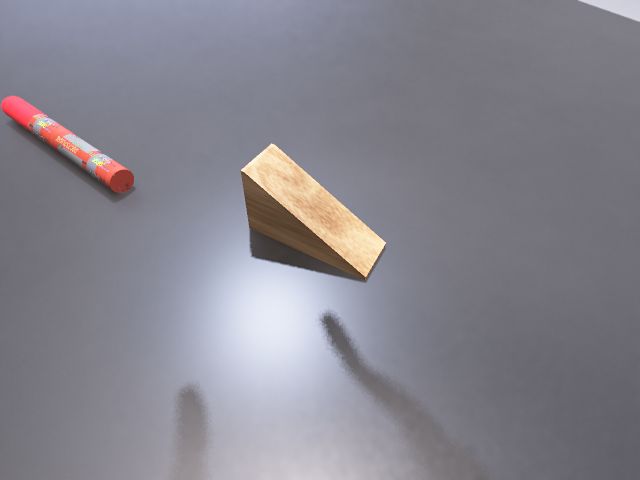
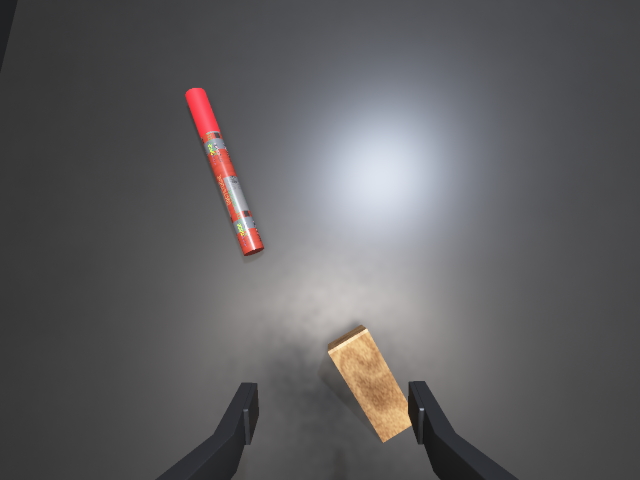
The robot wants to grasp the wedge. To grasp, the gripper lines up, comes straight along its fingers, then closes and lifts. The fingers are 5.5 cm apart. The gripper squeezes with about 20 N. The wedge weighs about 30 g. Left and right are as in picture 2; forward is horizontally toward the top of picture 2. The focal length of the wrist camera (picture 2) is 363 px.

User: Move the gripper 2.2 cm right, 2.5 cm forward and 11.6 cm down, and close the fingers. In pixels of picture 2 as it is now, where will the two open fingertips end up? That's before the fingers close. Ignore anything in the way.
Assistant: (323, 316) and (403, 315)

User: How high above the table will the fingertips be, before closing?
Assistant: 1.9 cm

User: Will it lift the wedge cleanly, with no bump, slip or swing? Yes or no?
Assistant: No

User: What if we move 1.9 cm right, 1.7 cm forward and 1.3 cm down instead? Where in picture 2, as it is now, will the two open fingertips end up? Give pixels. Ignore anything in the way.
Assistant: (313, 347) and (447, 346)

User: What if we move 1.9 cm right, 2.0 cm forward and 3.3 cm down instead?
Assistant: (314, 334) and (433, 333)

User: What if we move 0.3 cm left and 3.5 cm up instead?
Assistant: (223, 431) and (425, 430)

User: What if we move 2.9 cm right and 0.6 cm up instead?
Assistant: (337, 403) and (495, 402)

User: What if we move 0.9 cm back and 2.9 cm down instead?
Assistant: (271, 403) and (395, 402)

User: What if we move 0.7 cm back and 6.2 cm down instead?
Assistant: (280, 382) and (384, 381)

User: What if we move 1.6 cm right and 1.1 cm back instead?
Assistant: (300, 430) and (453, 430)

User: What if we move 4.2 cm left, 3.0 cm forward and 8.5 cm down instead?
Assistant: (220, 311) and (308, 310)
